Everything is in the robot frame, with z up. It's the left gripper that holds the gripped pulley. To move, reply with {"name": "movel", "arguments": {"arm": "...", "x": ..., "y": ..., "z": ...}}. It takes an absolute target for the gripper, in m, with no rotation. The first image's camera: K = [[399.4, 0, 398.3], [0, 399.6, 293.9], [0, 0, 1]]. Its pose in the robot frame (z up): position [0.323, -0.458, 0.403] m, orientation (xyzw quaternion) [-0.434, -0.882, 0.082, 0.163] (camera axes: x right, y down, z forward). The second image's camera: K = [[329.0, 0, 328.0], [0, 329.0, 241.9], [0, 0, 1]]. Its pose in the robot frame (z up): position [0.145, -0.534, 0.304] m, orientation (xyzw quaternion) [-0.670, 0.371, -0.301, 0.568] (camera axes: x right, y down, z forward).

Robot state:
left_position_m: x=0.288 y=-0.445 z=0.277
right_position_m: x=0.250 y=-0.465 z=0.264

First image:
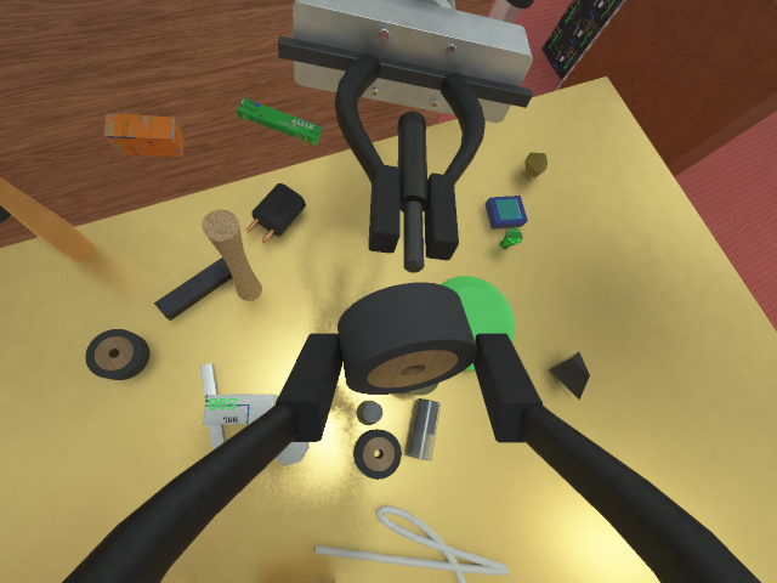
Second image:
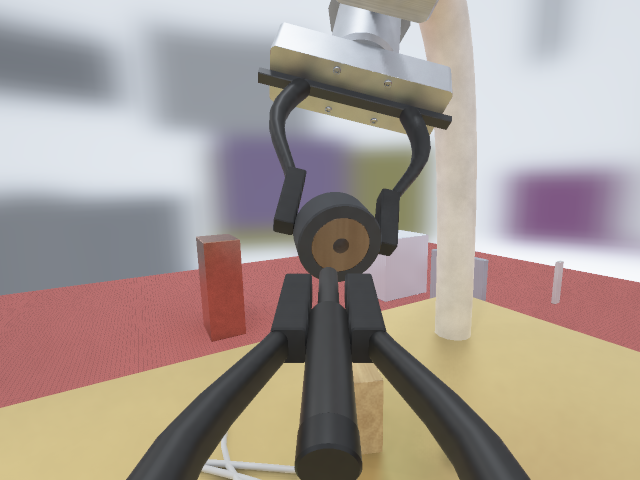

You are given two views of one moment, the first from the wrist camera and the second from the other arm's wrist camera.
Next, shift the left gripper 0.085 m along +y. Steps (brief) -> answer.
Now at x=0.288 y=-0.445 z=0.277
Move by x=0.000 y=0.085 z=0.000
x: 0.288 + 0.000 = 0.288
y: -0.445 + 0.085 = -0.360
z: 0.277 + 0.000 = 0.277
=> {"name": "movel", "arguments": {"arm": "left", "x": 0.288, "y": -0.360, "z": 0.277}}
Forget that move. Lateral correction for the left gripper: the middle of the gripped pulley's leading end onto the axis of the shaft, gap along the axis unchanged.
{"name": "movel", "arguments": {"arm": "left", "x": 0.285, "y": -0.439, "z": 0.273}}
